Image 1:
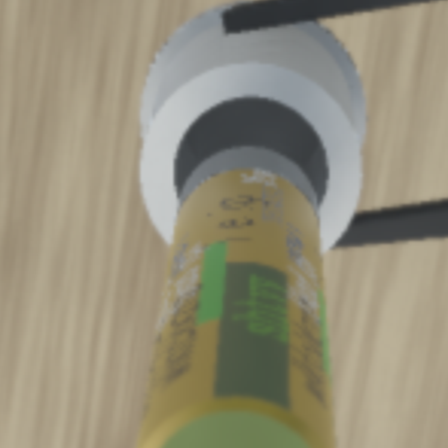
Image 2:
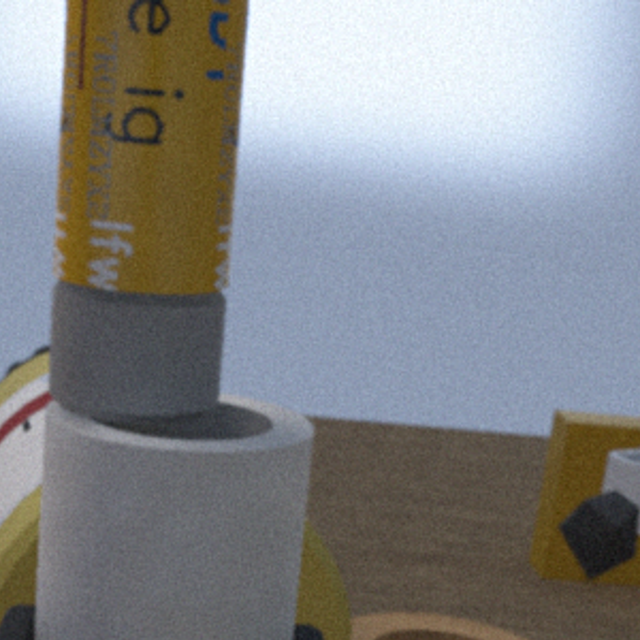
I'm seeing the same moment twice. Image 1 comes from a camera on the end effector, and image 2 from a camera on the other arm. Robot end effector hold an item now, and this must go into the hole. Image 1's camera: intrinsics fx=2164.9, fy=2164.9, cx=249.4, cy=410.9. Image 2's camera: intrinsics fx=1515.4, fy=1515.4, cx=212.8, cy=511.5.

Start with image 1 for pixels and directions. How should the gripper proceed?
Move the item 3.9 mm up in the image. Then guide it straight in.
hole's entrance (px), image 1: [250, 173]
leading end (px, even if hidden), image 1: [248, 213]
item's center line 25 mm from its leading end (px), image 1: [244, 285]
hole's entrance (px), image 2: [179, 417]
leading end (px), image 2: [132, 406]
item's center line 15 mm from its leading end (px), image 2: [144, 218]
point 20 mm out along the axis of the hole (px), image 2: [198, 161]
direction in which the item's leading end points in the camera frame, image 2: [-0.08, 0.96, 0.29]
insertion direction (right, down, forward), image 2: [-0.08, 0.96, 0.29]
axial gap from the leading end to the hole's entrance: 0.4 mm
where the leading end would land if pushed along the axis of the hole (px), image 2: [132, 411]
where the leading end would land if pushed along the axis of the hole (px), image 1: [248, 212]
